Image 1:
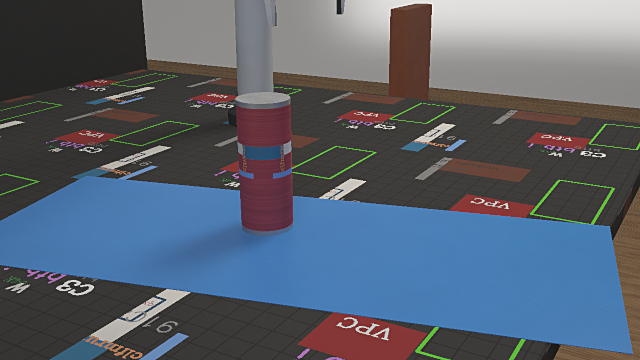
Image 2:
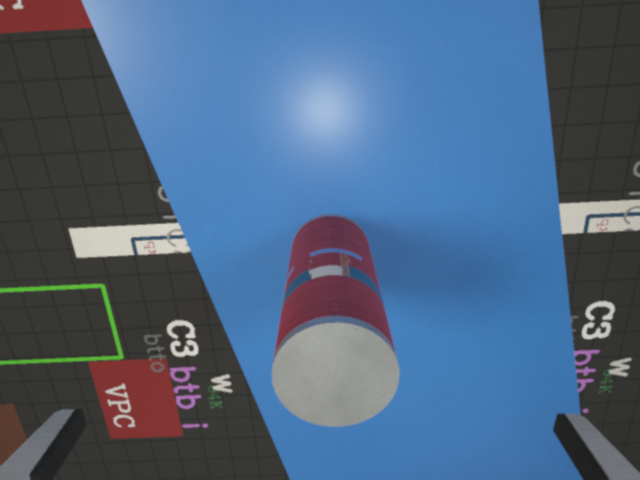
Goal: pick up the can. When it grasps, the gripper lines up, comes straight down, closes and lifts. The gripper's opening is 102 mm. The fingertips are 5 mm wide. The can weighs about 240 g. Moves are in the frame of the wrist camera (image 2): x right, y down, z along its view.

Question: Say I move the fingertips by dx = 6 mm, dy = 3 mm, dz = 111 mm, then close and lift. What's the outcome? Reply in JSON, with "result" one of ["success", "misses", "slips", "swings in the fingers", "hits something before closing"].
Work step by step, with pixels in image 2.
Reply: Open fingertips: (222, 330) and (443, 332)
Their height above the table: 109 mm
Way in: clear.
The fingers overlap it by 25 mm from their tips.
Width at the pads: 52 mm
Once gripped, the pads press on it about 10° from head-on.
Weight: about 240 g
Center of mass: (332, 297), 6 mm horizontally from the middle of where it's gripped
The pads can hold that.
Answer: {"result": "success"}

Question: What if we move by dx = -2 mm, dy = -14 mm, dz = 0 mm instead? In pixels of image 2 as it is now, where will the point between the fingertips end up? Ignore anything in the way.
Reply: (309, 353)

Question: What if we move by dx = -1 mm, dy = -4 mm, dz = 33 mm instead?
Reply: (315, 358)

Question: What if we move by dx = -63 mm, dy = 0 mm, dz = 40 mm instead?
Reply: (111, 367)

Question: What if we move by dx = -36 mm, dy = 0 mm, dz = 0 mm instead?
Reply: (154, 418)
